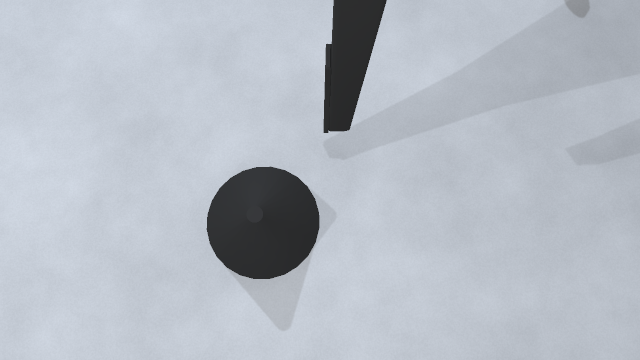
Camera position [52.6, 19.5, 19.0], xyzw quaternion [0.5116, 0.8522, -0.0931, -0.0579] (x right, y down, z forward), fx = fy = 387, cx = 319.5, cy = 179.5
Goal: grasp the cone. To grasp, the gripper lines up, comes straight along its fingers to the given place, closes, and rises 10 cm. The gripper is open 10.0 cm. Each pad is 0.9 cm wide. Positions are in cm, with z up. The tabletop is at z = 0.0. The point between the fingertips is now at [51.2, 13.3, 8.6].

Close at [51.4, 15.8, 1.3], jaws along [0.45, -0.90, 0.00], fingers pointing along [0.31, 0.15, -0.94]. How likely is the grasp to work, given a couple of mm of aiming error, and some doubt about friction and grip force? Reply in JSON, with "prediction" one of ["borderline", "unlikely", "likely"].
{"prediction": "unlikely"}
